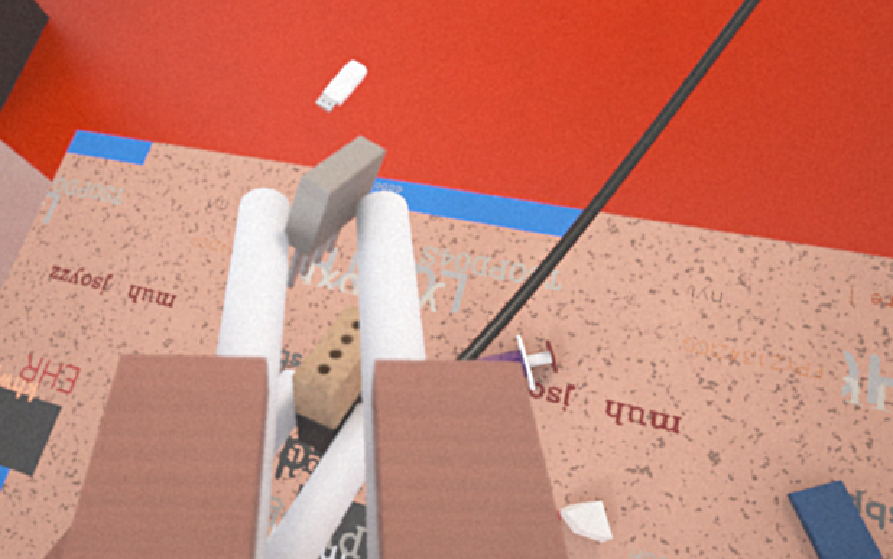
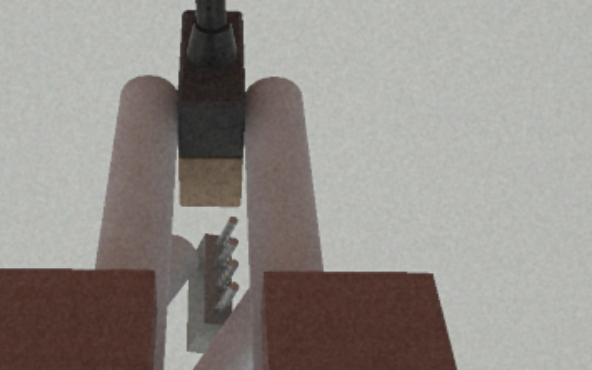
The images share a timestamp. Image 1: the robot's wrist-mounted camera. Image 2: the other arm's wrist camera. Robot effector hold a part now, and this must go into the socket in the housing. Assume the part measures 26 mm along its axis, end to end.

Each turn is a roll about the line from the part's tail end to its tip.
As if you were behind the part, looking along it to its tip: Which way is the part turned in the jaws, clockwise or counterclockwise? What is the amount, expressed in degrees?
Clockwise, 31 deg
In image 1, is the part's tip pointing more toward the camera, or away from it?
Away
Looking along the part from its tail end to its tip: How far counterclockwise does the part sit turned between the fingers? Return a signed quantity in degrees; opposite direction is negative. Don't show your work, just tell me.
-31
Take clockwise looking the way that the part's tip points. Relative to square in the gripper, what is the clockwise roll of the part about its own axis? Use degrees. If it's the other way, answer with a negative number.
+31
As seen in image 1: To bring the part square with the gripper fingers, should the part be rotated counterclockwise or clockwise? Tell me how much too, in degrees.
Counterclockwise, 31 deg
